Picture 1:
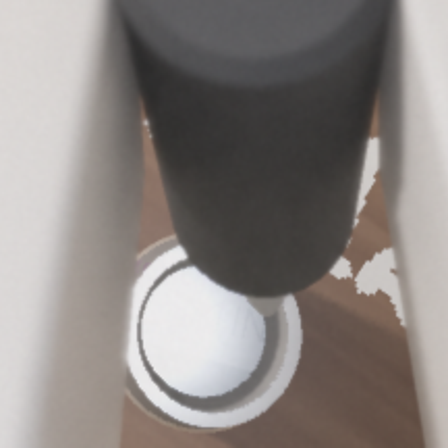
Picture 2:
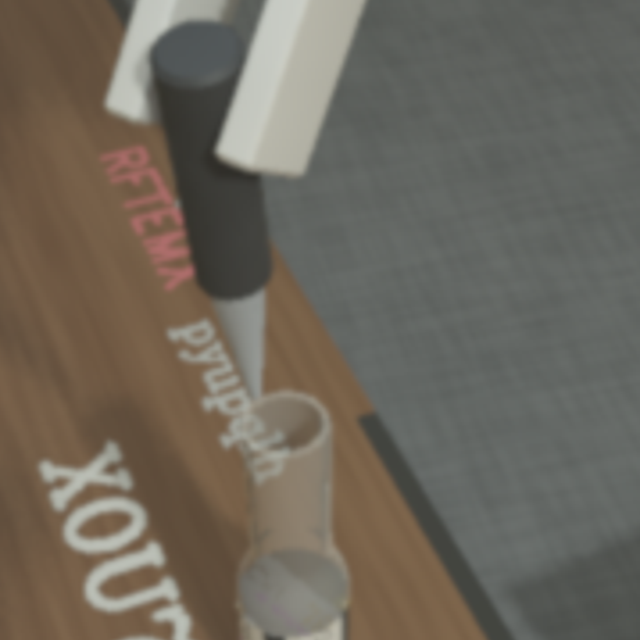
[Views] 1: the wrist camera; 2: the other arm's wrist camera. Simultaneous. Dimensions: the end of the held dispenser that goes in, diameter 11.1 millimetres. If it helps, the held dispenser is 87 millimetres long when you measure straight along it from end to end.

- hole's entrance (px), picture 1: [212, 332]
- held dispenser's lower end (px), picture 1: [266, 304]
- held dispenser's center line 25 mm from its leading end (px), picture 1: [264, 244]
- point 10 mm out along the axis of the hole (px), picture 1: [215, 332]
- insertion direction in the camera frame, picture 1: [0.02, 0.31, 0.95]
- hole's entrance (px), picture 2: [284, 423]
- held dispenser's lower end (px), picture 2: [255, 395]
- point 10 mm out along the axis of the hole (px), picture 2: [283, 387]
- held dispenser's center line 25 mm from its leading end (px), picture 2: [241, 316]
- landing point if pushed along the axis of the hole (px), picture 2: [256, 422]
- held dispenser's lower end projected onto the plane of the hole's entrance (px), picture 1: [261, 305]

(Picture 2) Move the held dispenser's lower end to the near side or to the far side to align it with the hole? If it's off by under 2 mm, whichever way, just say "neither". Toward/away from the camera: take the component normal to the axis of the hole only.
neither

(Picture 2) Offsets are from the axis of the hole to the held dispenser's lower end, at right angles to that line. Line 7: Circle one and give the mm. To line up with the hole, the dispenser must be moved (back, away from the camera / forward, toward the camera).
Forward, toward the camera, 0.9 mm

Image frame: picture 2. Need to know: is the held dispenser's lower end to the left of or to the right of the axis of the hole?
left

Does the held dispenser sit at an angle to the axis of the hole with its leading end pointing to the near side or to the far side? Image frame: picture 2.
far side

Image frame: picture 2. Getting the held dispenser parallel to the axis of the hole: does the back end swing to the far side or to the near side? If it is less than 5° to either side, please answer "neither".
far side
